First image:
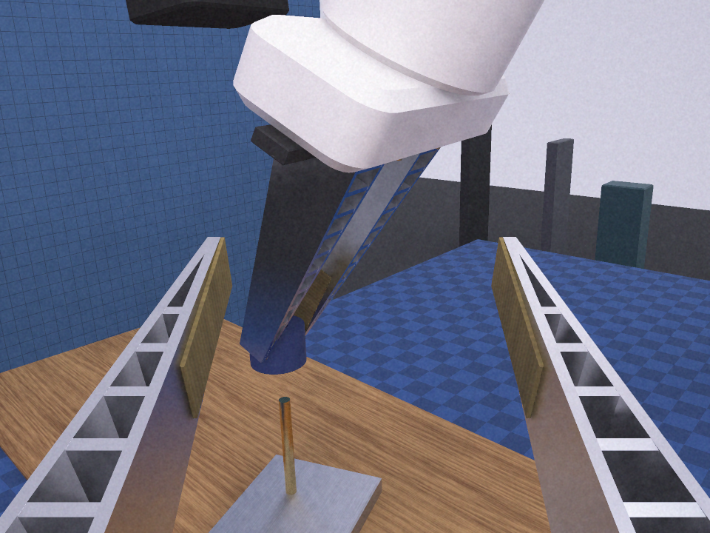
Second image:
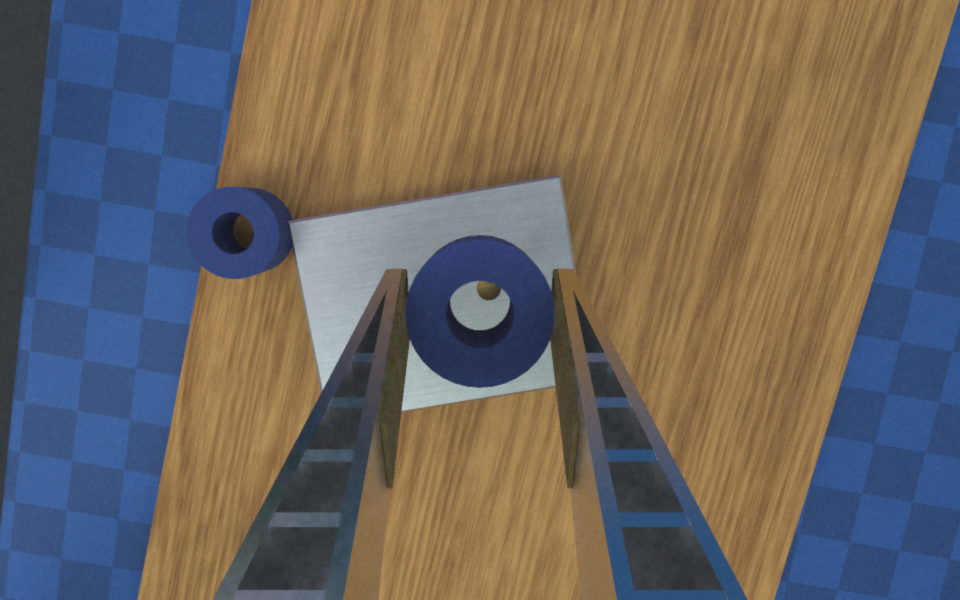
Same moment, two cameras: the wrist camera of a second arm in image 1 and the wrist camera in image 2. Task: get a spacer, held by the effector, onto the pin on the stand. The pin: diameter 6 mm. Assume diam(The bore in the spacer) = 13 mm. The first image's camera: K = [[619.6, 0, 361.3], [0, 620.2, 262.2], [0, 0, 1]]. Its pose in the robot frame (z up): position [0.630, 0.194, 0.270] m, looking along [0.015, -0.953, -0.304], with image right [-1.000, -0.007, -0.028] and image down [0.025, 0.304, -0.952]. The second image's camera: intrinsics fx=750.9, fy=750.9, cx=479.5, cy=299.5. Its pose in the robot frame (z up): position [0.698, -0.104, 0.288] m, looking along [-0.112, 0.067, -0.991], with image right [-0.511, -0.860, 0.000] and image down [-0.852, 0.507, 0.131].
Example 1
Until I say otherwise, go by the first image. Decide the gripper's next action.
It's lined up and straight, so push it straight on.
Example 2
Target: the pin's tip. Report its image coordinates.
(284, 399)
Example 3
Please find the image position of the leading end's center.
(278, 361)
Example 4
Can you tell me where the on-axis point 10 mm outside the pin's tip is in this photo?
(283, 382)
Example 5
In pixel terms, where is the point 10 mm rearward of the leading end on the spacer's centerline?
(277, 343)
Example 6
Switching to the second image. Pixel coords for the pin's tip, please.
(488, 288)
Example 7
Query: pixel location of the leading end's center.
(479, 300)
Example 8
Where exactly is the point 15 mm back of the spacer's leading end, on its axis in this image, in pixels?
(479, 310)
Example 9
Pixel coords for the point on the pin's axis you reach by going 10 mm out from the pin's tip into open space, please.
(489, 293)
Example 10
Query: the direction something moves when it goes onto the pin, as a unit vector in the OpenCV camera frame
[0.00, -0.13, 0.99]
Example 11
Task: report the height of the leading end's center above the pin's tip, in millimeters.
23.2
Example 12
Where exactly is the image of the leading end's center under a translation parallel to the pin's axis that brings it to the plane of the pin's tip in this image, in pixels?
(479, 288)
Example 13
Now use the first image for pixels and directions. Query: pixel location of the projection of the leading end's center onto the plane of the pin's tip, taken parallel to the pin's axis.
(281, 401)
